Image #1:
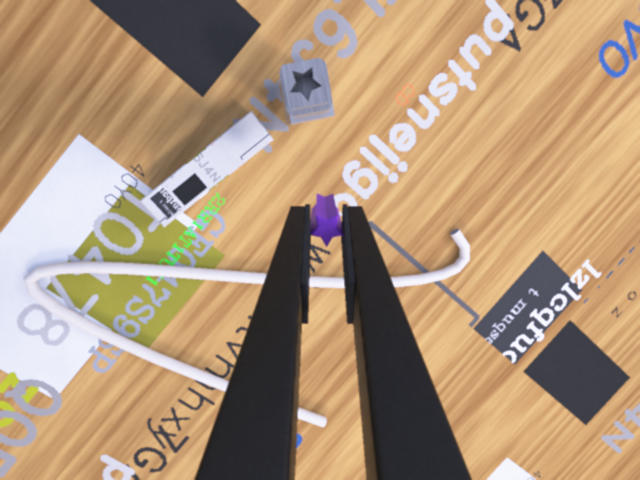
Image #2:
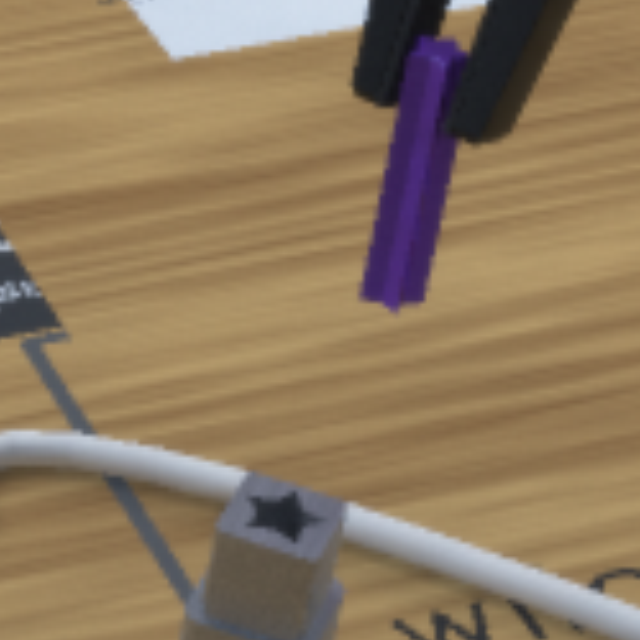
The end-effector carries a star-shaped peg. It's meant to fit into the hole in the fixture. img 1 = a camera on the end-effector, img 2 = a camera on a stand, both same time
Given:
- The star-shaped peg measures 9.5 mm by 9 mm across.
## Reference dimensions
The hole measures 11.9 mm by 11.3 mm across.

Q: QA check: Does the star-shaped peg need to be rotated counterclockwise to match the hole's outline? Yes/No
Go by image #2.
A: Yes
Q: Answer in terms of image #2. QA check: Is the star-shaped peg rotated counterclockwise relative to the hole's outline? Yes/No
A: No
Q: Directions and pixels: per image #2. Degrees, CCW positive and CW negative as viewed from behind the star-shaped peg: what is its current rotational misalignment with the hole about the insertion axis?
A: -10°
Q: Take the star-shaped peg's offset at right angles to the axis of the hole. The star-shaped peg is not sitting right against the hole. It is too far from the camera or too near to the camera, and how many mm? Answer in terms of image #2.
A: Too far from the camera, by 42 mm.
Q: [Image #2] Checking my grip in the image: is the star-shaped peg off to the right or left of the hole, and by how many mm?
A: Right, 8 mm
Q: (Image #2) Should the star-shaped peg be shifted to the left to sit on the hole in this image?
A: Yes
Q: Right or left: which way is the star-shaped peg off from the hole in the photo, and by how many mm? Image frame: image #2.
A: Right, 8 mm
